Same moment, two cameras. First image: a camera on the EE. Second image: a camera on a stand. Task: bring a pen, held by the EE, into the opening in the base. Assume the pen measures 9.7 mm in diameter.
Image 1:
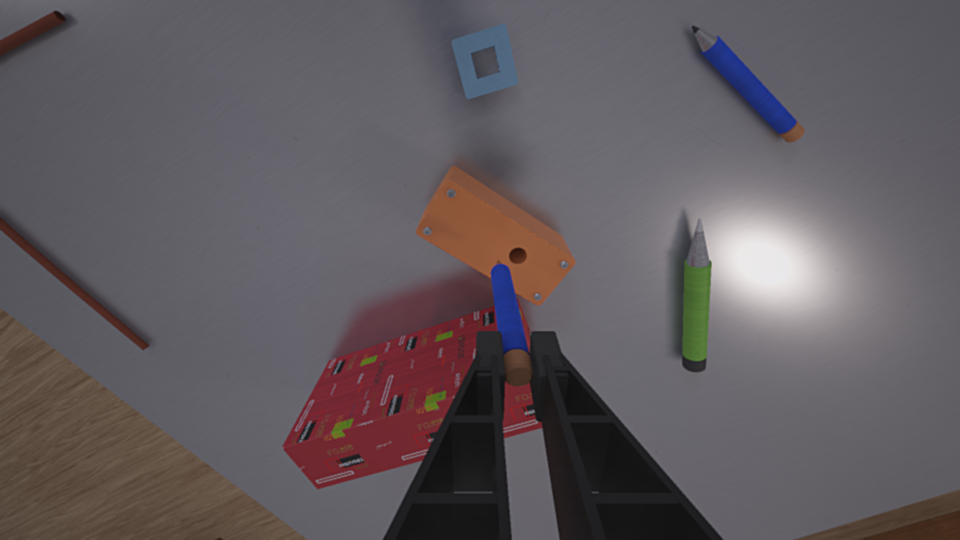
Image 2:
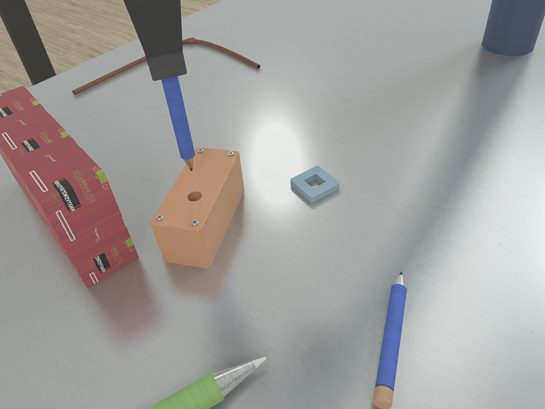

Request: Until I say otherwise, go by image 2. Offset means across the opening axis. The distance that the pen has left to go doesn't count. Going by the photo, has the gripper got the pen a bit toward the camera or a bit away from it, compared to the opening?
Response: A bit away from the camera, 11.6 mm.
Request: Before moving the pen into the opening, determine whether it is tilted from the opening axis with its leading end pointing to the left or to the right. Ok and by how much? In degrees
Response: 0 degrees
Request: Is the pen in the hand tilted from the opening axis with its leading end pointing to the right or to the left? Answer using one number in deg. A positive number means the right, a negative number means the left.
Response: 0
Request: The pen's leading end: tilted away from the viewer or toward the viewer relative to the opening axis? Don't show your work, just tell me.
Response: Away
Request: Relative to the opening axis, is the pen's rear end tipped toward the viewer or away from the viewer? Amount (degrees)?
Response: 2 degrees toward
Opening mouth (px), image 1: [517, 255]
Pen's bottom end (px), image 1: [498, 261]
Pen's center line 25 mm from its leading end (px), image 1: [502, 283]
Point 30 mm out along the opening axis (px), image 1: [523, 280]
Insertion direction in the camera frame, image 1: [0.00, -0.43, 0.90]
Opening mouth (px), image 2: [194, 196]
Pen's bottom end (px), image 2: [191, 170]
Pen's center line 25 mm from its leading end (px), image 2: [184, 141]
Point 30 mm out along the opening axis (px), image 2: [186, 161]
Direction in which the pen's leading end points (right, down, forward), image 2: [0.05, 0.71, 0.70]
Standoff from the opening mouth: 0.0131 m
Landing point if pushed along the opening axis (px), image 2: [194, 185]
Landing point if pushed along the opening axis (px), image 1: [497, 251]
